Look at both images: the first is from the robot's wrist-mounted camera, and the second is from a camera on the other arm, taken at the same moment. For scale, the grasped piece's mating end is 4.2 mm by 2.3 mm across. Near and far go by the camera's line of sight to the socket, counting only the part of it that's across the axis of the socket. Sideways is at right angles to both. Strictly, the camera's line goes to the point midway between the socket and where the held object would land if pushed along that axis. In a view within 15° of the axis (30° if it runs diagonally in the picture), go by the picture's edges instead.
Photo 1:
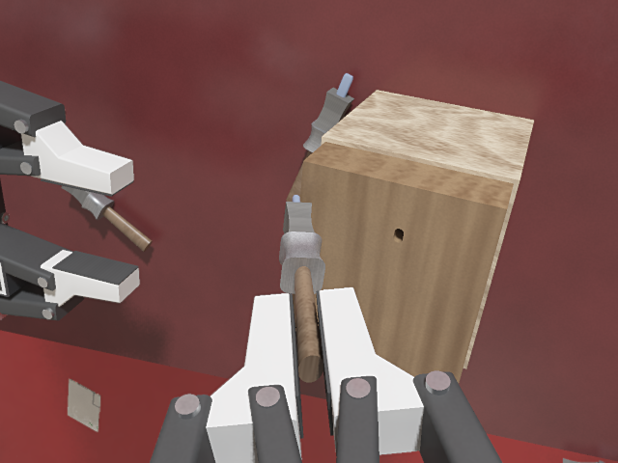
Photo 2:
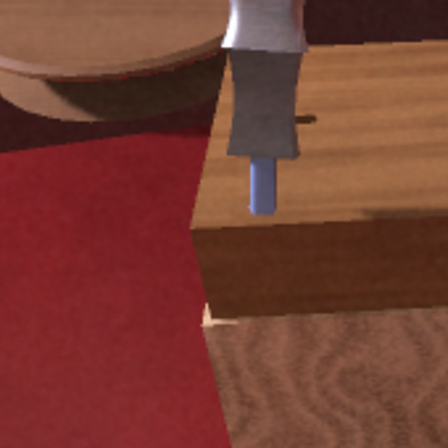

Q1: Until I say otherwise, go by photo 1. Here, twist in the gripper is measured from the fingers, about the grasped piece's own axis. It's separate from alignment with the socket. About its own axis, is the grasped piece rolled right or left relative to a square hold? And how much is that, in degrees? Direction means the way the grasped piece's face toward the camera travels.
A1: Right, 10 degrees
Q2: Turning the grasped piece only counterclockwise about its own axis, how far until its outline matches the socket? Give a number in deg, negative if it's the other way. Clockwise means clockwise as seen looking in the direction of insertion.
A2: 3
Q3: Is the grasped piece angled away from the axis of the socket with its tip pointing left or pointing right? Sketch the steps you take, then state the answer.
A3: Tip at (295, 199)
50 mm back along its center line: (306, 314)
If it were straight, that would be at (213, 280)
The difference has a component of 93.3 px right
At about 4.14 px/mm, that's 93.3 / 4.14 = 22.5 mm
Its back end leans asin(22.5 / 50) = 27° that way, so its tip points left
So: Left
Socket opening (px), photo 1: (398, 235)
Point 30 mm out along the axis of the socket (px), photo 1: (369, 286)
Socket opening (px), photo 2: (305, 119)
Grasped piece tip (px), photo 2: (262, 214)
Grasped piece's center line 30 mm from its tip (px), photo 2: (266, 17)
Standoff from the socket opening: 2.5 mm
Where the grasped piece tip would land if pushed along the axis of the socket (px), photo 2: (265, 226)
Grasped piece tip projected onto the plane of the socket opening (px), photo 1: (298, 196)
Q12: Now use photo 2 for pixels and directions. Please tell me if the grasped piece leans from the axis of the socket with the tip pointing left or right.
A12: Left
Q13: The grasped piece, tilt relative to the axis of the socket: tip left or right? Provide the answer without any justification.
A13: Left
